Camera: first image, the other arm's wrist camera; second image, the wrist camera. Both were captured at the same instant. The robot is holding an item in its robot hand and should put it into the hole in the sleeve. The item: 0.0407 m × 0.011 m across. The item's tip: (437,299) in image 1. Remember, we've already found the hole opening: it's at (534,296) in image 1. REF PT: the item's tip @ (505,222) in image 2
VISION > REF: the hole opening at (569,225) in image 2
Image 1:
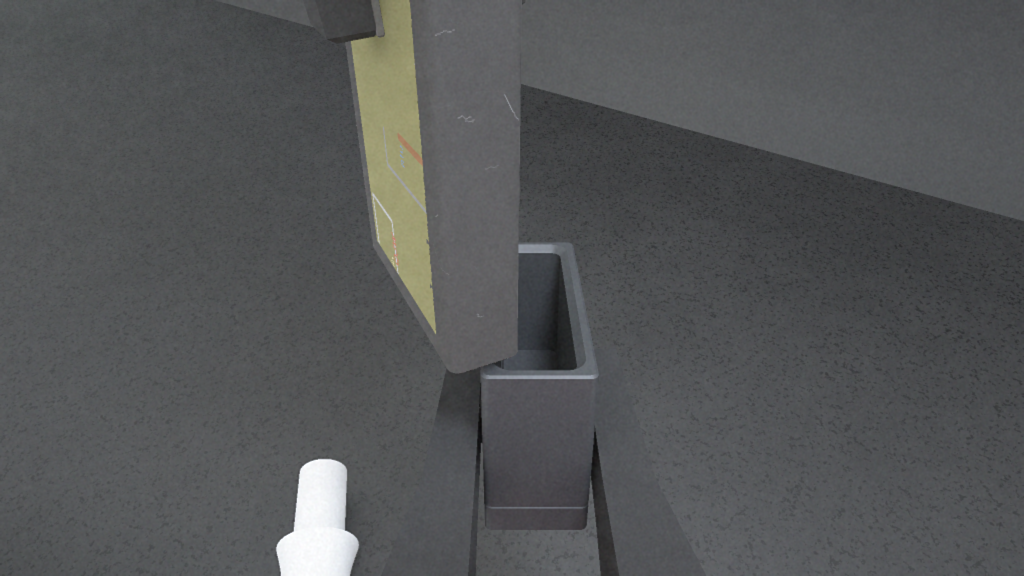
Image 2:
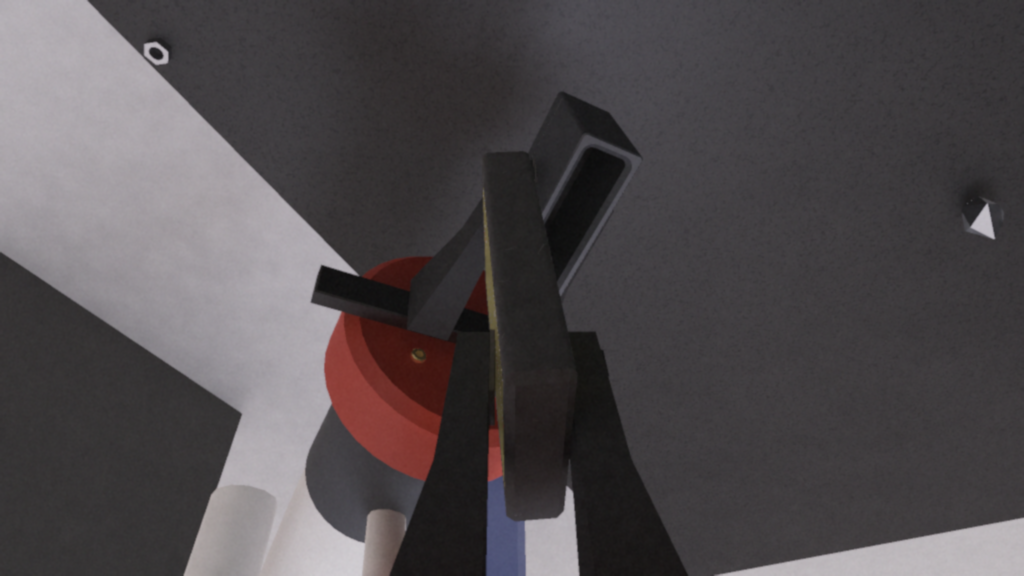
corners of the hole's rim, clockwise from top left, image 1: (503,247), (560,247), (578,365), (500,365)
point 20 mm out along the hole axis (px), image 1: (537,188)
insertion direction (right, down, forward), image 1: [0.00, 0.88, 0.48]
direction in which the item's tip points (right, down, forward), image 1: [-0.01, 0.82, 0.57]
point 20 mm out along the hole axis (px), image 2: (587,266)
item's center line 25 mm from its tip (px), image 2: (514,286)
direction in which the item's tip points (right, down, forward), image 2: [-0.09, -0.64, 0.76]
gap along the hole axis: 2.1 mm
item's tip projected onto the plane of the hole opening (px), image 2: (504,218)
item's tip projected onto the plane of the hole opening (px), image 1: (438,309)
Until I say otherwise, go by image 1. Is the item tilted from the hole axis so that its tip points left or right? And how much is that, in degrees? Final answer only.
0.0°
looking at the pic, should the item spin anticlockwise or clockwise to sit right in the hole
clockwise
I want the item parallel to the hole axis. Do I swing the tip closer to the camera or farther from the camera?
closer
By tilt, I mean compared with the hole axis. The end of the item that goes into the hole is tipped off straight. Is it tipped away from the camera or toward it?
away
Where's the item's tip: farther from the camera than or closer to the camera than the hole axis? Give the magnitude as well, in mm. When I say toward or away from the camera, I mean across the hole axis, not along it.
3.7 mm closer
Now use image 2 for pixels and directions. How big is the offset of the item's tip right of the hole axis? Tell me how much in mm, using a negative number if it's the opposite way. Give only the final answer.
-15.2
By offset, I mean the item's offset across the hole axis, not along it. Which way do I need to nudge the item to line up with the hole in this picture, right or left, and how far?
Right, 15.2 mm
